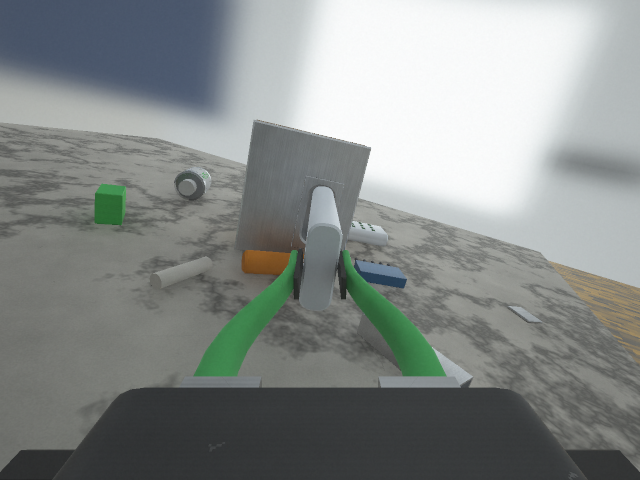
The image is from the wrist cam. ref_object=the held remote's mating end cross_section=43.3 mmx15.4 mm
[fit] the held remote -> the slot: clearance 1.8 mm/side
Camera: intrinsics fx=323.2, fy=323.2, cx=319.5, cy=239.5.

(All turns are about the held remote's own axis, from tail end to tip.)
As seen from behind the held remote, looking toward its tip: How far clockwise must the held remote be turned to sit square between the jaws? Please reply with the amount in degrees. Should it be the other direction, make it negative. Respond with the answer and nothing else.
-8
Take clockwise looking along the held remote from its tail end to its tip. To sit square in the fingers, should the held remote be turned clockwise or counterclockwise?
counterclockwise
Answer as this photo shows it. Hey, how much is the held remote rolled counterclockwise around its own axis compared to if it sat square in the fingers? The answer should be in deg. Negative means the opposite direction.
-8
